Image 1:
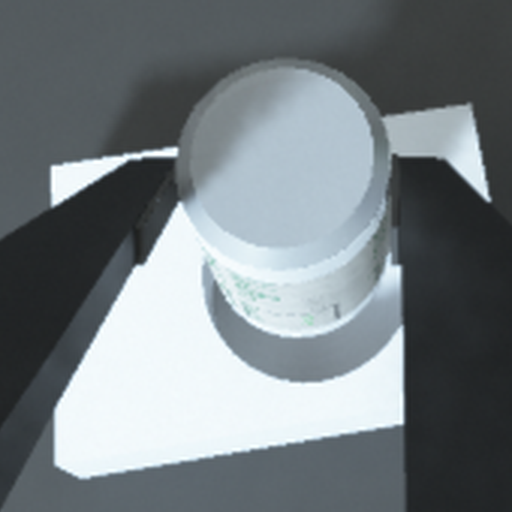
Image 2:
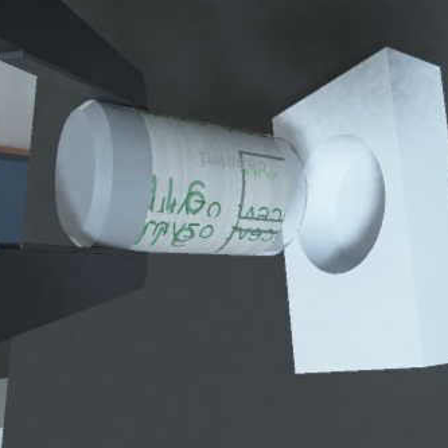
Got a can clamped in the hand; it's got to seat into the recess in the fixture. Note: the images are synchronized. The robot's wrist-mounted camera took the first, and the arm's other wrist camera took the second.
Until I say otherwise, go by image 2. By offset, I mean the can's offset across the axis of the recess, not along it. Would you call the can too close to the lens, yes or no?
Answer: Yes

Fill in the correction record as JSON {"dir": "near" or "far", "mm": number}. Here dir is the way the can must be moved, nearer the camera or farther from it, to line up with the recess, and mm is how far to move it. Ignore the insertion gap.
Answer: {"dir": "far", "mm": 1}
